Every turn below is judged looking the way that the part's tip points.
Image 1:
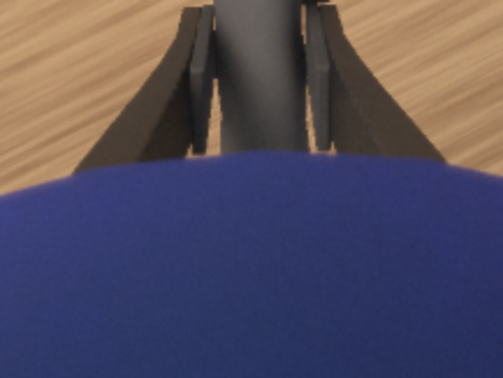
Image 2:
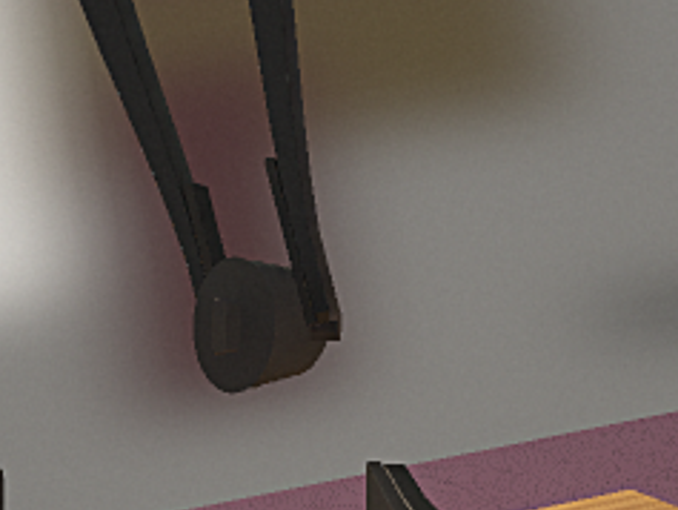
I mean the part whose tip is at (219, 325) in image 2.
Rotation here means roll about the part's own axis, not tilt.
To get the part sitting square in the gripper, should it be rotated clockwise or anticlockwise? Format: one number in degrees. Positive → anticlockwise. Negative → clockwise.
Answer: -17
